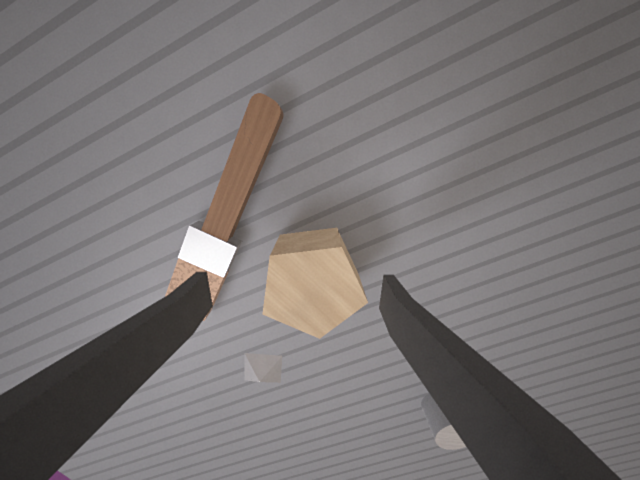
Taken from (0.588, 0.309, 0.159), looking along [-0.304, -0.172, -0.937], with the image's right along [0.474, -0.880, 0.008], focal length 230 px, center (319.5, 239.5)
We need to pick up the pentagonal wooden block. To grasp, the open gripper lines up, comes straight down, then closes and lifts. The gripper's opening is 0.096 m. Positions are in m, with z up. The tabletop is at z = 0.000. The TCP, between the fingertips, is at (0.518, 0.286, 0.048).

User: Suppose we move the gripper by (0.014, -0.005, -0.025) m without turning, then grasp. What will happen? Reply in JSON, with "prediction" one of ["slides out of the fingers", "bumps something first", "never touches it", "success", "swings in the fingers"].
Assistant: {"prediction": "success"}

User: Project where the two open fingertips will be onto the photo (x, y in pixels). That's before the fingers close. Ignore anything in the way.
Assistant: (242, 254) and (390, 257)

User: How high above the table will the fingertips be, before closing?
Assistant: 0.023 m
